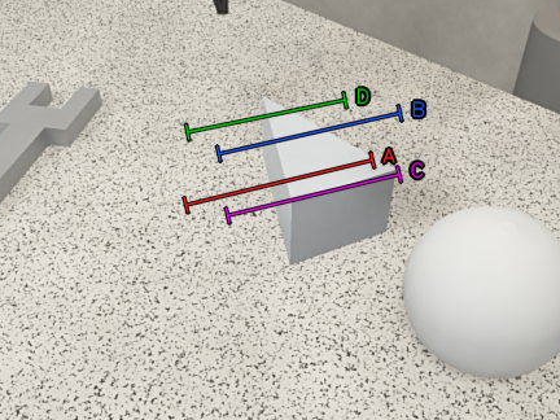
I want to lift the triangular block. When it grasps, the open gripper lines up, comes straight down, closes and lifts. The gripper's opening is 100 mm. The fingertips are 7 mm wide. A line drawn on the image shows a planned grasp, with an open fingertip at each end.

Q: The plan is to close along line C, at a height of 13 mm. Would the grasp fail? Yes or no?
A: No
